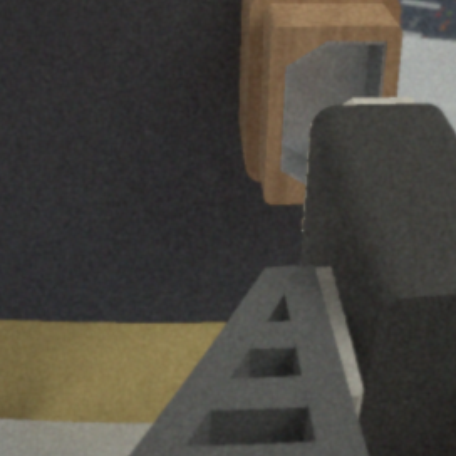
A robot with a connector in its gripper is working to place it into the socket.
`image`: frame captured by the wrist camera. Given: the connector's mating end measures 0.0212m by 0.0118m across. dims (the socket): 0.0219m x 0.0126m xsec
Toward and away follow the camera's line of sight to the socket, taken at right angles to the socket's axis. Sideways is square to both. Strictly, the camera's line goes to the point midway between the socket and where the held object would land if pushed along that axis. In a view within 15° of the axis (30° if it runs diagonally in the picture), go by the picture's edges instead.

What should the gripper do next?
It's lined up and straight, so push it straight in.
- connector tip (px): [354, 177]
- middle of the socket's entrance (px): [332, 119]
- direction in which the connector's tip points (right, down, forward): [-0.01, -0.34, 0.94]
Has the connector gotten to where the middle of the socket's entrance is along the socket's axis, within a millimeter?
no
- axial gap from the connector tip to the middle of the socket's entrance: 16.1 mm
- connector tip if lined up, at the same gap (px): [354, 179]
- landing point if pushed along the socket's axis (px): [332, 117]
